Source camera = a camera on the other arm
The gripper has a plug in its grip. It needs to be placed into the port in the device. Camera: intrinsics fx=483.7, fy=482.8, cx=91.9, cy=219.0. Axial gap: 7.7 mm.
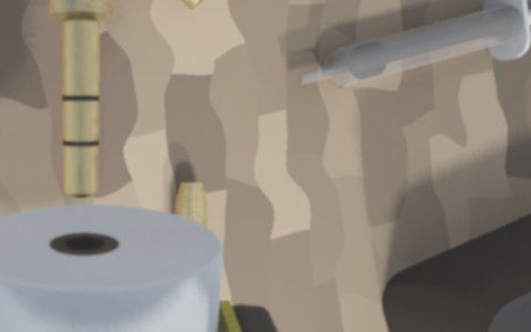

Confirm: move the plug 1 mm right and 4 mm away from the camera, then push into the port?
Not yet. That move goes the wrong way. Tilt the plug's back end 2° towards the camera, pivoting on its tip. Shift the plug 1 mm right and 4 mm towards the camera. Then guide it straight in.
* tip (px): (80, 195)
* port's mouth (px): (84, 243)
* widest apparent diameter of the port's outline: 40 px
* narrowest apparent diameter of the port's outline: 13 px
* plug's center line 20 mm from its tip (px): (80, 80)
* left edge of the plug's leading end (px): (68, 195)
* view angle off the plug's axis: 79°
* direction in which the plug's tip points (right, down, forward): [-0.01, 0.97, 0.24]
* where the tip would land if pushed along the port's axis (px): (80, 236)
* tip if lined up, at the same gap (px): (84, 201)
